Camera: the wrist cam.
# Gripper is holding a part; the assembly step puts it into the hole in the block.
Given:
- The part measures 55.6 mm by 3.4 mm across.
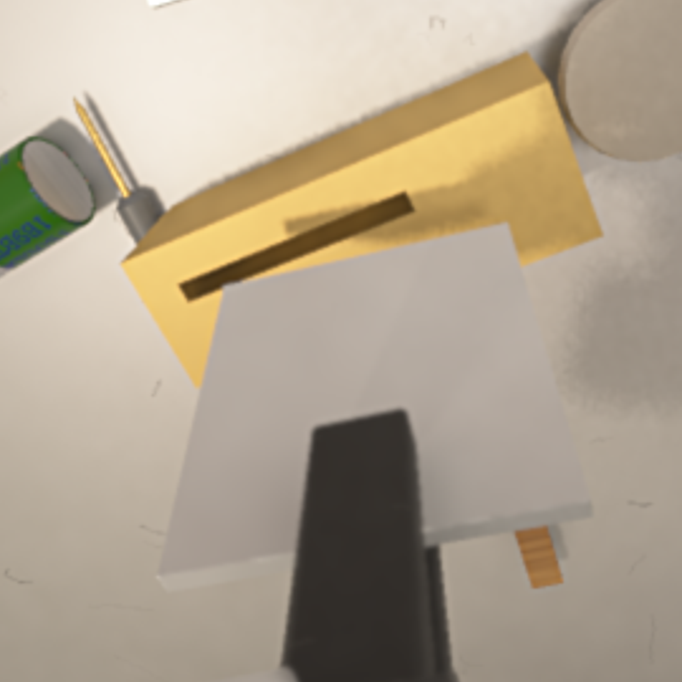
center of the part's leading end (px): [364, 261]
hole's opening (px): [292, 248]
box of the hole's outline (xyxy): [177, 190, 415, 303]
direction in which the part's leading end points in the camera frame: [-0.02, -0.58, 0.82]
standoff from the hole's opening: 24.5 mm
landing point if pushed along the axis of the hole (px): [373, 218]
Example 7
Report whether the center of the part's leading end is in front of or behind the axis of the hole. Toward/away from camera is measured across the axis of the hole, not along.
in front
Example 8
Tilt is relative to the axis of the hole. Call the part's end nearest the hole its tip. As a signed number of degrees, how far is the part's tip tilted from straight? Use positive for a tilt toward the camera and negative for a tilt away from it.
+8.6°
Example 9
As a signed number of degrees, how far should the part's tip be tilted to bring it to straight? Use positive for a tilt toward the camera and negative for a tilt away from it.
-8.6°
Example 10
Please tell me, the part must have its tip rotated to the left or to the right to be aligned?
To the right.
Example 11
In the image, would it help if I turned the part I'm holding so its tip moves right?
Yes
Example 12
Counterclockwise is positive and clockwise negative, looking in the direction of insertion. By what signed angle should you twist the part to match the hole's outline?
+10.3°
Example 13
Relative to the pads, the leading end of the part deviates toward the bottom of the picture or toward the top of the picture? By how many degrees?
up, 12.0 degrees
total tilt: 11.5 degrees
